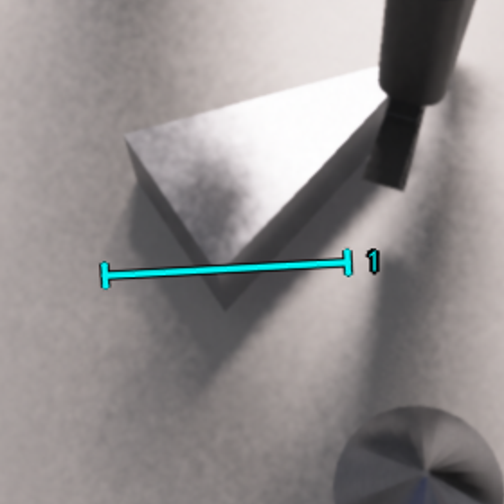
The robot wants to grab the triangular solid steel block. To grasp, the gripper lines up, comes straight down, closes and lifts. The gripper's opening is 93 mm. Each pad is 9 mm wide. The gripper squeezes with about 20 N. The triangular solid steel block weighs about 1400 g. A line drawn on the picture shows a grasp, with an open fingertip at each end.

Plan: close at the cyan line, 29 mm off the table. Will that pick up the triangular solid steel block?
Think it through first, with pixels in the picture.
Open fingertips: (105, 275) and (347, 262)
Way in: clear.
The fingers overlap it by 11 mm from their tips.
They meet a corner or a slope.
That's too steep for friction to hold.
Answer: No
